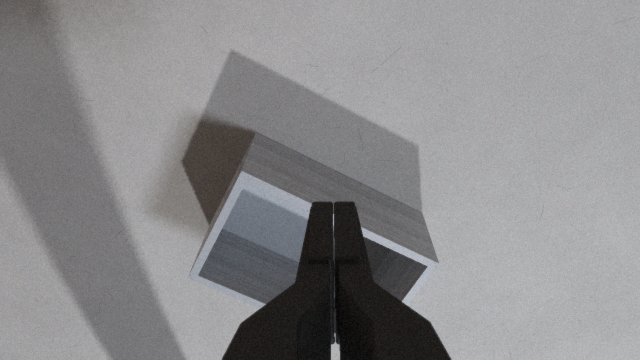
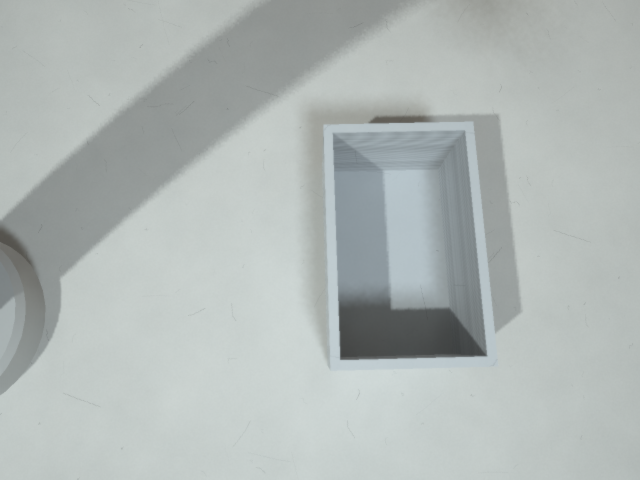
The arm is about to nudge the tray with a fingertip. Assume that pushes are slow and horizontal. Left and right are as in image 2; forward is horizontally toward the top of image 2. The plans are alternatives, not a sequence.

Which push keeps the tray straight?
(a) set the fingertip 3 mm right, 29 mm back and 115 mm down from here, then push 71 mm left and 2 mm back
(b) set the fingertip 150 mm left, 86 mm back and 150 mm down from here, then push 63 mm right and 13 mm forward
(a)

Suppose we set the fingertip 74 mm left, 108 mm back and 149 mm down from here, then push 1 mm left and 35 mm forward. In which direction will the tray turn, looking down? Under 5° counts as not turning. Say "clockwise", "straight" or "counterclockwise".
straight

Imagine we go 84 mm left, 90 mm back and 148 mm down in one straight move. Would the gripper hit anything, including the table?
Yes.

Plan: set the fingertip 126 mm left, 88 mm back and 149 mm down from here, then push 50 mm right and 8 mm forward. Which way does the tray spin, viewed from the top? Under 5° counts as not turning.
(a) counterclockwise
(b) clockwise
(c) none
a

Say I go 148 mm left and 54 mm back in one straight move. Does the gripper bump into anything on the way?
No.

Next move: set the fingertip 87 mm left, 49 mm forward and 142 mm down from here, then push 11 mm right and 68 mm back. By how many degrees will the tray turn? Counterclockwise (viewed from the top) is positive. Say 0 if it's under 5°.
0

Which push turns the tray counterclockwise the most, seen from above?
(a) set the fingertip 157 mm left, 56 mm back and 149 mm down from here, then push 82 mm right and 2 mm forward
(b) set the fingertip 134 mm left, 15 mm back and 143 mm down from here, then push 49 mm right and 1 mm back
(a)

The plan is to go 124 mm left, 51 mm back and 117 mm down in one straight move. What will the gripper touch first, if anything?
The tray

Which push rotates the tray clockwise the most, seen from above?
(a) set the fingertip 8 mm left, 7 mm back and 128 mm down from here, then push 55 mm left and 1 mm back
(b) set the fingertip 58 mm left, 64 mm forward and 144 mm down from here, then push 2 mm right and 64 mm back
(b)
